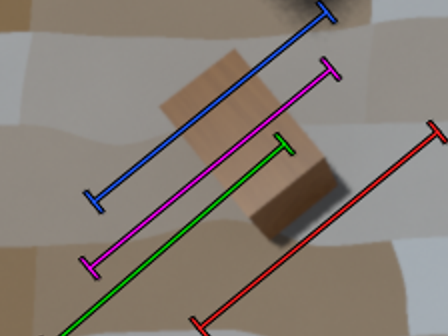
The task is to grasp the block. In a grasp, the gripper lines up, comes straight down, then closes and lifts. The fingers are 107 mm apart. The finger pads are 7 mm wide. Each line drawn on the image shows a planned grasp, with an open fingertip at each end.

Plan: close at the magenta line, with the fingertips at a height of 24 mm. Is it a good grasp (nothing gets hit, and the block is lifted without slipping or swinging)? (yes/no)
yes
